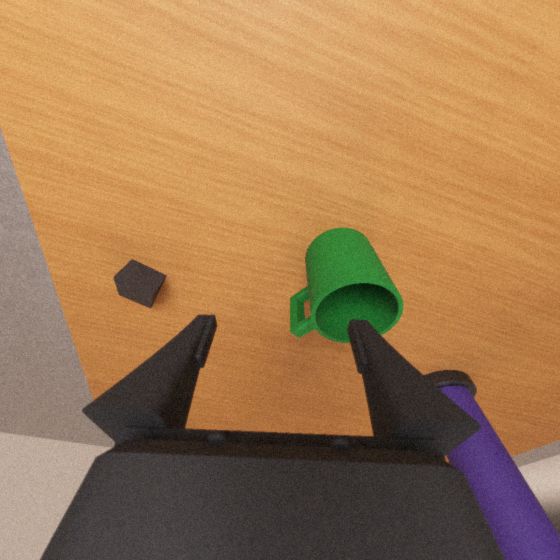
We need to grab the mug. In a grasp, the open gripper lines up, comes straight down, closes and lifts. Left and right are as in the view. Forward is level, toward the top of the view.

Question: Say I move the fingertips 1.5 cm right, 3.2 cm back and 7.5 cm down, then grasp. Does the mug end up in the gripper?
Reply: Yes.

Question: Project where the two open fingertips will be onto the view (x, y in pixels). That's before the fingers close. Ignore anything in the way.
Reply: (263, 280) and (341, 283)

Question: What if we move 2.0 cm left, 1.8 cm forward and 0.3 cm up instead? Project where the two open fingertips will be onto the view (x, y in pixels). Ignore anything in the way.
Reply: (164, 296) and (311, 301)

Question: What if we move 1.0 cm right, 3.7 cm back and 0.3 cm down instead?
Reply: (243, 357) and (352, 361)

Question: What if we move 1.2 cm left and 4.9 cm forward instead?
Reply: (164, 229) and (340, 234)
